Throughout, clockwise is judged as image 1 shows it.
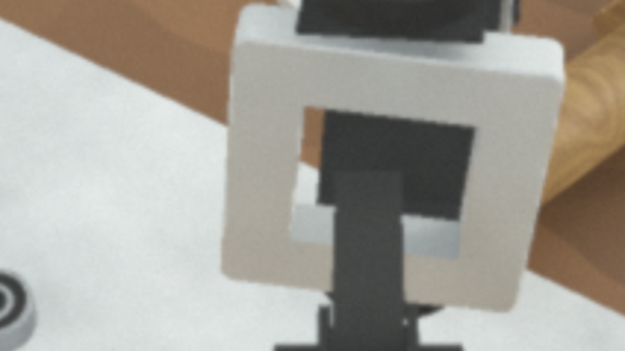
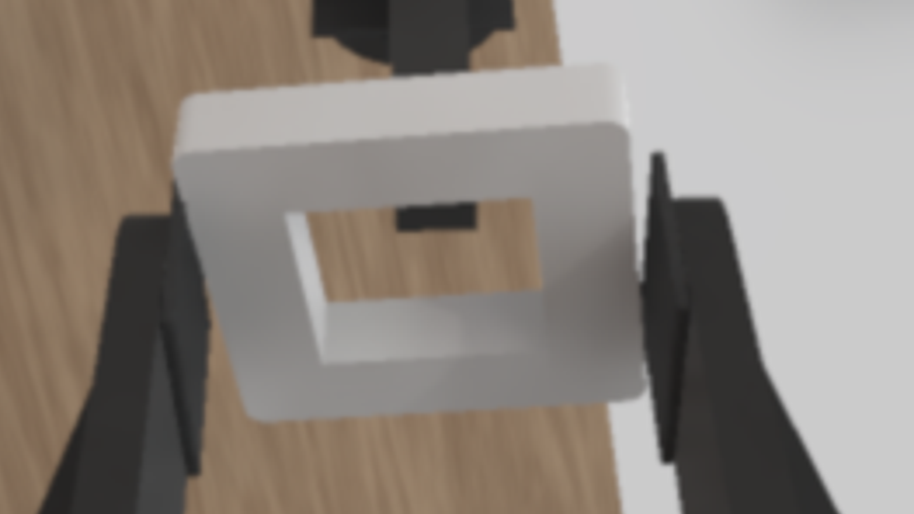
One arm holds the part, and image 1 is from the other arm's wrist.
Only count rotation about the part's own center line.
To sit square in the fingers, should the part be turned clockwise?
no
